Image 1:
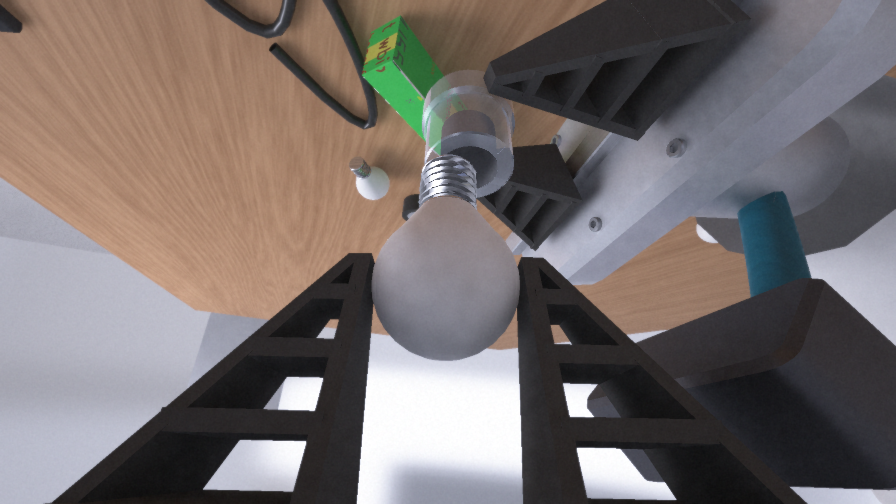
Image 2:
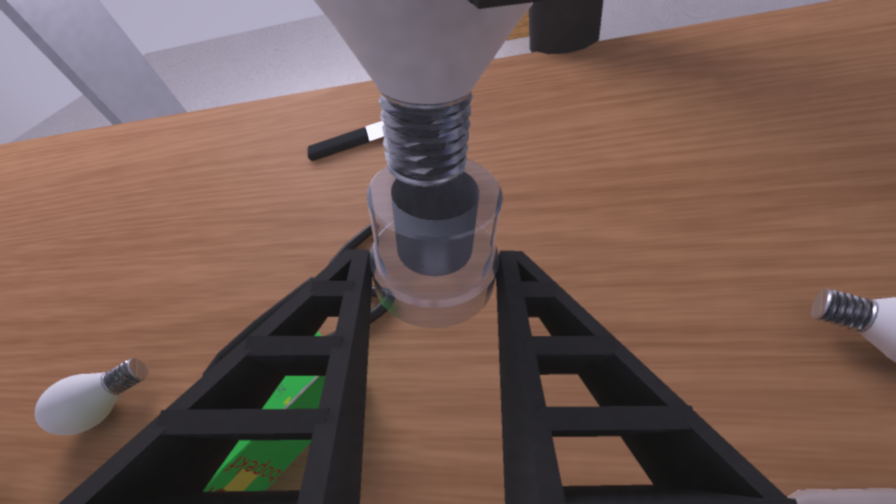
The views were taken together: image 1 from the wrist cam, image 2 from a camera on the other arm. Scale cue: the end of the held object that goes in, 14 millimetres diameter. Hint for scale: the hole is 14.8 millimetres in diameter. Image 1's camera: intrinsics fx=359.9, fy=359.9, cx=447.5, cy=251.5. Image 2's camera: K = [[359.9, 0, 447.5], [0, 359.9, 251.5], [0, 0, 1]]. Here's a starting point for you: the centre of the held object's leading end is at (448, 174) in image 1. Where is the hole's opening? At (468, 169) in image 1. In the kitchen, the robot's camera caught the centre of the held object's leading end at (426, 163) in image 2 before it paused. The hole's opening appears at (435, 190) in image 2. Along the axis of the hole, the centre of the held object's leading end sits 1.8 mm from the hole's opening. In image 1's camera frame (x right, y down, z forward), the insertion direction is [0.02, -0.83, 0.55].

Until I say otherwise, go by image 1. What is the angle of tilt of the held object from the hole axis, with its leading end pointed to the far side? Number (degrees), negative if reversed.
0
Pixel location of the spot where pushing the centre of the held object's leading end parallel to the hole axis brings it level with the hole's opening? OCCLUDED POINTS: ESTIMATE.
(448, 169)
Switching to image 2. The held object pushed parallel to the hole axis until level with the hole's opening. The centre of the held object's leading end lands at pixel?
(426, 172)
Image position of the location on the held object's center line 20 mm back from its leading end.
(424, 34)
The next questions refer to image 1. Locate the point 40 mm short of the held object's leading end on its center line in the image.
(444, 324)
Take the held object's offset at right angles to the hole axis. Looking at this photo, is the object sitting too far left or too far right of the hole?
It's sitting too far left.
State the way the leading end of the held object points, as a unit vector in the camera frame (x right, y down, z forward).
[0.02, -0.83, 0.55]
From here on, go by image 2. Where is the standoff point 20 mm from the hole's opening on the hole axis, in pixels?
(436, 63)
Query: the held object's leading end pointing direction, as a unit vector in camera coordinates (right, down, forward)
[-0.03, 0.67, 0.75]
